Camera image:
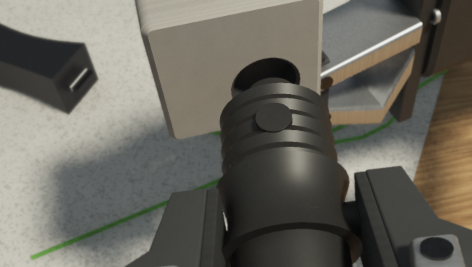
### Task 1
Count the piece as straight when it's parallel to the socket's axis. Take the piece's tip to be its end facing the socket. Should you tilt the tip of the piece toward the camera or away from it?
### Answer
away
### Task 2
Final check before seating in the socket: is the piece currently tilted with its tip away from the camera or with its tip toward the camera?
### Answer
It is tilted with its tip 2° toward the camera.
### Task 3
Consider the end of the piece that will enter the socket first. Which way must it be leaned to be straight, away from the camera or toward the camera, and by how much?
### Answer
Away from the camera, 2°
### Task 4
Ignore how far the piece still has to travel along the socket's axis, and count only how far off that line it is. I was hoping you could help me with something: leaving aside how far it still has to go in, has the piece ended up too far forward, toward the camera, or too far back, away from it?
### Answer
forward
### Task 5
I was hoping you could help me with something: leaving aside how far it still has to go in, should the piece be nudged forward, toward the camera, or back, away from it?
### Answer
back
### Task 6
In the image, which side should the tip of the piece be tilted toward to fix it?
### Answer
Left
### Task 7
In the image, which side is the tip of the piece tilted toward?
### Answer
Right
